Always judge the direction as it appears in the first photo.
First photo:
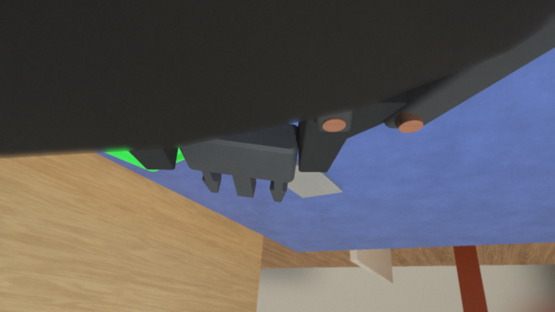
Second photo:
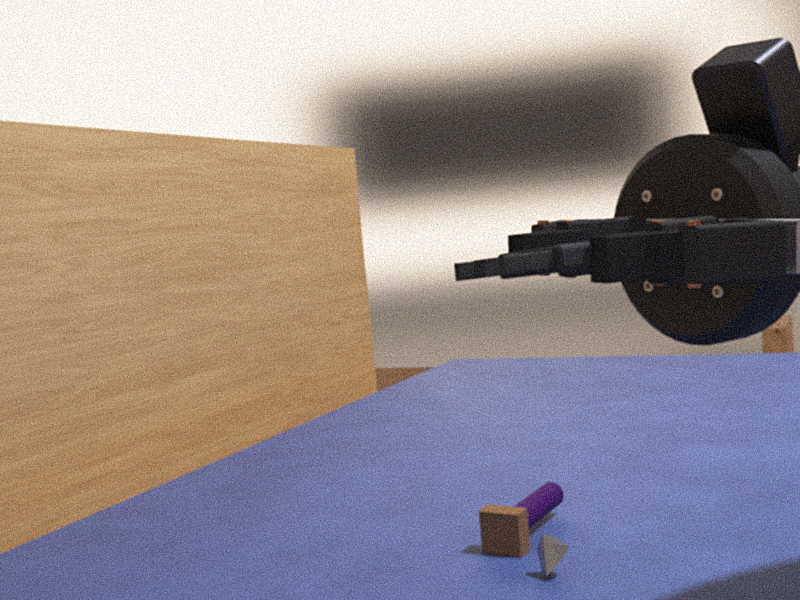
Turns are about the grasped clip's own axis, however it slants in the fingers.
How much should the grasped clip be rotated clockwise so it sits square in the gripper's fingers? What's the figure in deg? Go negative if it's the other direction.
-8
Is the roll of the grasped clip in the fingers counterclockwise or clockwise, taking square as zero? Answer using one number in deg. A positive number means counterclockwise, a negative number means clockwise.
-8
